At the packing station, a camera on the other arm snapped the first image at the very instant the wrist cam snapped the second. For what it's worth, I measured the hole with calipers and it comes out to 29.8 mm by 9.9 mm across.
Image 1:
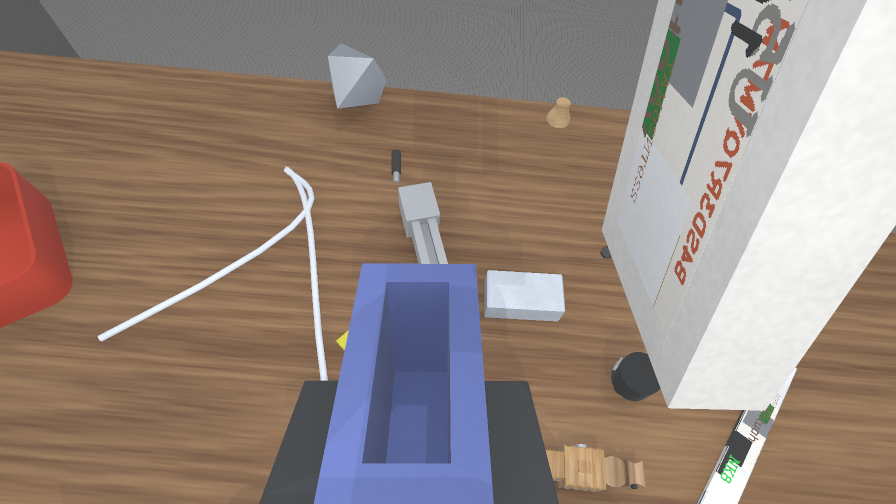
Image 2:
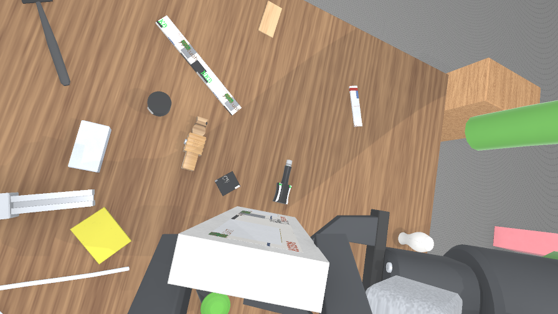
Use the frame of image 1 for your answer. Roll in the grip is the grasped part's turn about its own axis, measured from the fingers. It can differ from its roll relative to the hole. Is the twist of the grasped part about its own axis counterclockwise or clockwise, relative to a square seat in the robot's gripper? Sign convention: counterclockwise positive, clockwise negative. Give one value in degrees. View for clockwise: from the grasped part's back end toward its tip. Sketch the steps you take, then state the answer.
Across its tip, its midline runs from [628, 302] to [705, 304]
Square in the fingers, that would run from [630, 307] to [702, 299]
So it's rolled about 11° clockwise
Answer: -11
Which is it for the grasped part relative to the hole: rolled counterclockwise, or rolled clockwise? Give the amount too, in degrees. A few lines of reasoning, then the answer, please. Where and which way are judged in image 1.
Across its tip, its midline runs from [628, 302] to [705, 304]
Matched to the hole, that would run from [628, 303] to [705, 303]
So it's rolled about 2° clockwise
Answer: 2° clockwise
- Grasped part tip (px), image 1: [666, 303]
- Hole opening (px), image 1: [413, 356]
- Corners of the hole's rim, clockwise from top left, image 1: [386, 281], [449, 282], [450, 463], [361, 463]
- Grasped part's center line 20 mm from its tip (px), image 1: [727, 151]
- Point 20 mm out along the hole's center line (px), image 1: [407, 239]
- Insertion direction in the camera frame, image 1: [-0.01, 0.78, 0.63]
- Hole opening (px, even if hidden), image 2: [253, 278]
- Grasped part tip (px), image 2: [264, 221]
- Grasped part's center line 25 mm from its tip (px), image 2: [262, 227]
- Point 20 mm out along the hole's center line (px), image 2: [251, 290]
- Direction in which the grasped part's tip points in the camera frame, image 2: [-0.02, 0.10, 0.99]
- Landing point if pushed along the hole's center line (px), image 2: [264, 218]
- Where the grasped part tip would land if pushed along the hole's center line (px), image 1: [642, 363]
